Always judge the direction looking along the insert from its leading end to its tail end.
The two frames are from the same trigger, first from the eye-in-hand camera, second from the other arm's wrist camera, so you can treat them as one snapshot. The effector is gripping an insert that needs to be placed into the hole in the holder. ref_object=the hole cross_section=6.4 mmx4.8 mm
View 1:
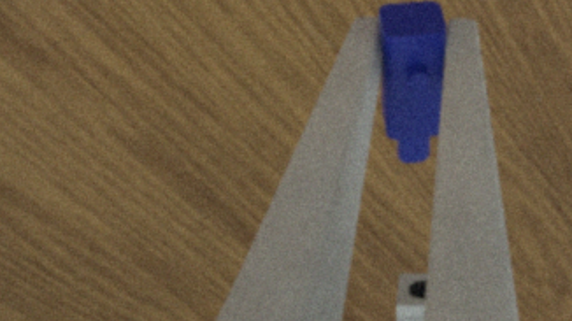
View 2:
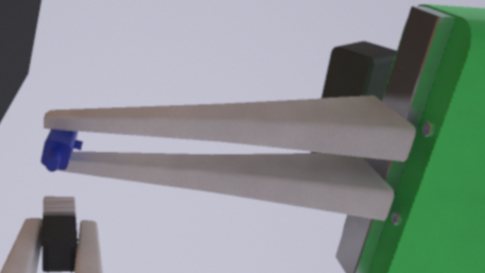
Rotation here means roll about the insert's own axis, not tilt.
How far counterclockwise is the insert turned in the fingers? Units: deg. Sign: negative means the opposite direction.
-12
